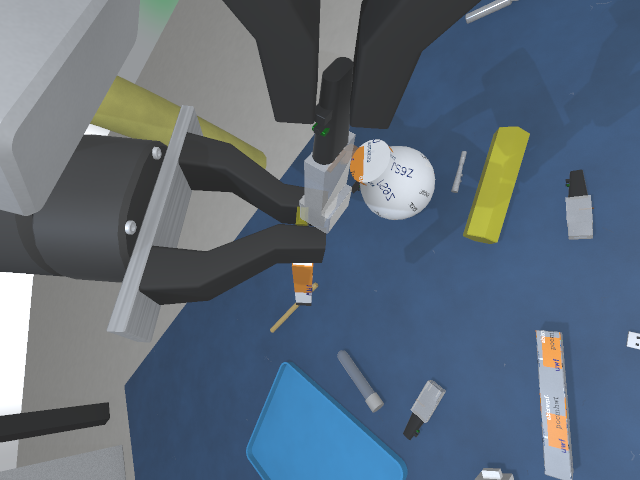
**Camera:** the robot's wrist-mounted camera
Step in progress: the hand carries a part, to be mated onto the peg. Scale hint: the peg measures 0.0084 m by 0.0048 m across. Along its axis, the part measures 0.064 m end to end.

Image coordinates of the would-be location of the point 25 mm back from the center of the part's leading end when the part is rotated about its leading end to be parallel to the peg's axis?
(328, 173)
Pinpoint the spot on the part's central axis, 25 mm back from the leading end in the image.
(328, 173)
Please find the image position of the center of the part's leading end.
(324, 211)
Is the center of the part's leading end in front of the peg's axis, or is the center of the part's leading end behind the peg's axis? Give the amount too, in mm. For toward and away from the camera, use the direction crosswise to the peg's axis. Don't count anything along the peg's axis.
0.3 mm behind
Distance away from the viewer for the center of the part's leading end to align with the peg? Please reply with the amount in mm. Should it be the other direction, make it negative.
-0.3
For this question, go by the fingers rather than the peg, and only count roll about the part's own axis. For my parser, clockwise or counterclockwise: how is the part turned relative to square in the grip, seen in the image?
clockwise
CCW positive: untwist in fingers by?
+30°
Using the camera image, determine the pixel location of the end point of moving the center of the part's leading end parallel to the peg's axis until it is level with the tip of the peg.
(324, 213)
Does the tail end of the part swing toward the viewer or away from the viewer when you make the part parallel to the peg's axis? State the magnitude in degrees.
0°
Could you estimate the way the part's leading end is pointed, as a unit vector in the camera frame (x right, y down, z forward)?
[-0.04, 0.43, 0.90]
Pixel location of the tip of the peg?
(302, 213)
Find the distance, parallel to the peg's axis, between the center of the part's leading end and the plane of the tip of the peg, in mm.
2.2 mm
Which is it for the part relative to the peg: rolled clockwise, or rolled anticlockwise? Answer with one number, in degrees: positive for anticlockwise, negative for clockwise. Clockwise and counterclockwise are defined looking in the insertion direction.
-30
